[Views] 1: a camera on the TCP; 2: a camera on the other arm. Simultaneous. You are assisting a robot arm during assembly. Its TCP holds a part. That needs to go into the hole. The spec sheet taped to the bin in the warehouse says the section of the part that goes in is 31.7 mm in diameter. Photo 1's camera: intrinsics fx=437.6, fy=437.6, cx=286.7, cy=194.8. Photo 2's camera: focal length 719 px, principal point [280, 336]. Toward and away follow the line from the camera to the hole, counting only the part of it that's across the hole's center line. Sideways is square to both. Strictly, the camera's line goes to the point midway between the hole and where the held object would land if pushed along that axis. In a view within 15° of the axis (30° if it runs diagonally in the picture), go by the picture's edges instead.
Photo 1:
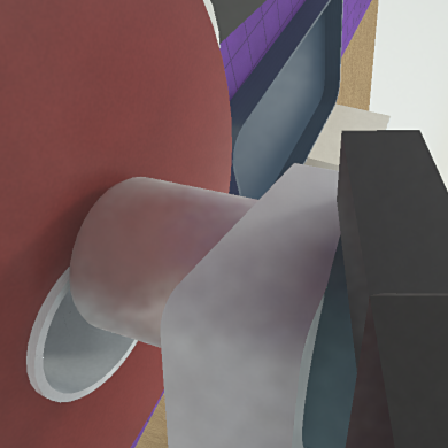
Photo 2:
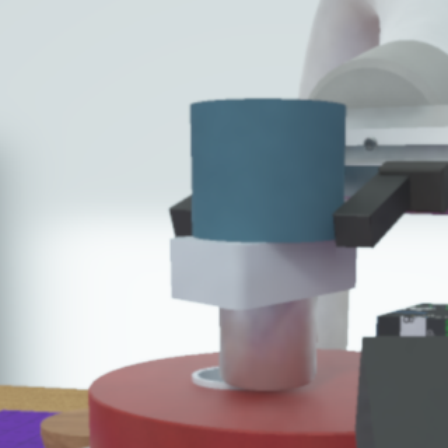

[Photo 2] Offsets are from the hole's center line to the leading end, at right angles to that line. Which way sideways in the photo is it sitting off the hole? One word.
right
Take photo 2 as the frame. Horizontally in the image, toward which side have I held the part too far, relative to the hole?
The right.
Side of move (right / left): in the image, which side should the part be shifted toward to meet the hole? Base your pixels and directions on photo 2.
Left
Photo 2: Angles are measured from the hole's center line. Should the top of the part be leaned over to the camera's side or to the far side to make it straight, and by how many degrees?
To the far side, 5.3 degrees.
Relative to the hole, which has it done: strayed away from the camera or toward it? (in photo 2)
toward
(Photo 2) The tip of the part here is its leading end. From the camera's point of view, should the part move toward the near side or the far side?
Toward the far side.
